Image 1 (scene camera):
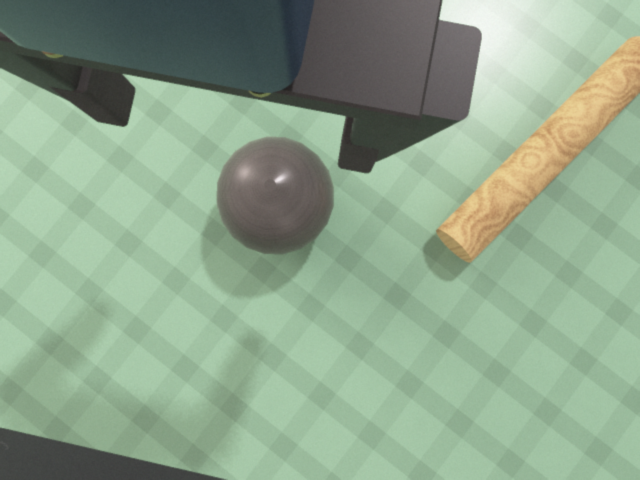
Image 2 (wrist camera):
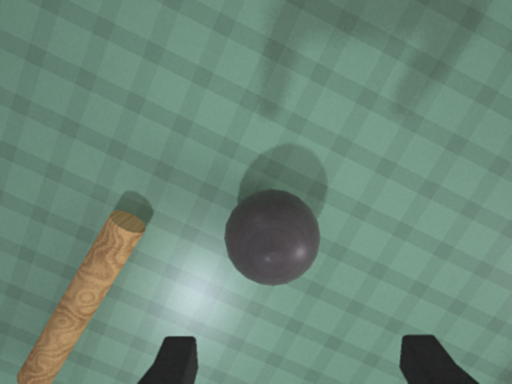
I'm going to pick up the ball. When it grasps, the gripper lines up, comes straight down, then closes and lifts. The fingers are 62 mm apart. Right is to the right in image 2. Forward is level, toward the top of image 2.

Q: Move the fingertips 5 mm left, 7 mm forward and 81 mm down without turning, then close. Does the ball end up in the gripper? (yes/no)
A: yes

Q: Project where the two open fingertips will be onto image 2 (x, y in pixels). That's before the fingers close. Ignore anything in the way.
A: (216, 237) and (330, 236)

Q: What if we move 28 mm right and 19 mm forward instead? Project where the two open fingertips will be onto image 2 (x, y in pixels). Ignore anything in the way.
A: (290, 297) and (504, 295)
